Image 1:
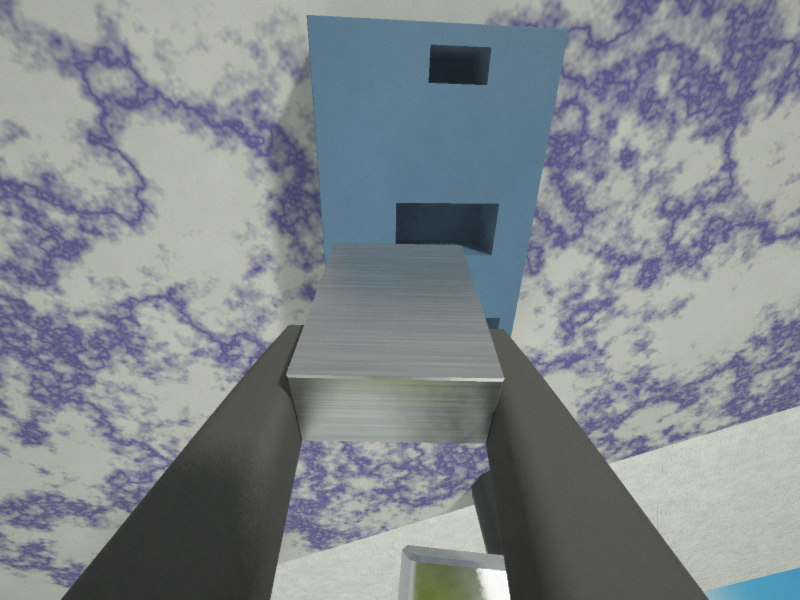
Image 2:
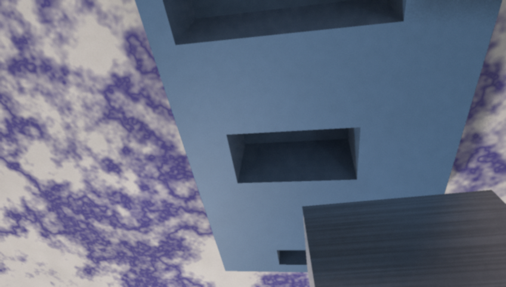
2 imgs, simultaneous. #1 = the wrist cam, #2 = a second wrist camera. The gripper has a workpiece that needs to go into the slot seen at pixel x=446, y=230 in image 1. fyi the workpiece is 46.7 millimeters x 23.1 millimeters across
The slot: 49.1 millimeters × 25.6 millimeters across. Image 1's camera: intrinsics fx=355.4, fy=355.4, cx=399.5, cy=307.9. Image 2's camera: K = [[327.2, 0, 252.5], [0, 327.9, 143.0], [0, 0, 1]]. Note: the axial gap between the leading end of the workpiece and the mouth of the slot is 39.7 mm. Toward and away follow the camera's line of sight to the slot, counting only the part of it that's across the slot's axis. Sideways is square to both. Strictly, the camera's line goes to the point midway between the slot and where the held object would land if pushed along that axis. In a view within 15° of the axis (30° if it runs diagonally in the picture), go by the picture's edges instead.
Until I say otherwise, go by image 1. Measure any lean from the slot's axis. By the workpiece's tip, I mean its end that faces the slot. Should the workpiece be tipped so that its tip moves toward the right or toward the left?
Its tip should move toward the left.
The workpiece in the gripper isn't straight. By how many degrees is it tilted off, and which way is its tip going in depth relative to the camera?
5°, tip toward the camera
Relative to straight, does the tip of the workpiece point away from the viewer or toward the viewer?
toward
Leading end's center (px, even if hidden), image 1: (397, 271)
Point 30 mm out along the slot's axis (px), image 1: (461, 248)
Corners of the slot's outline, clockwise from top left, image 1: (396, 202), (499, 203), (491, 255), (395, 255)
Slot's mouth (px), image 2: (293, 157)
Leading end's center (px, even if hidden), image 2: (391, 231)
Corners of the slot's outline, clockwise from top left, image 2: (226, 134), (360, 127), (356, 179), (237, 183)
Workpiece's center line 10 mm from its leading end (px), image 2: (405, 260)
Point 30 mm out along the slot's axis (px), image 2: (293, 218)
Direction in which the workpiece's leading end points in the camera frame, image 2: [0.03, -0.47, 0.88]
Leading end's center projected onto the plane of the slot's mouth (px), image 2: (365, 142)
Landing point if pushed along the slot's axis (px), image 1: (390, 242)
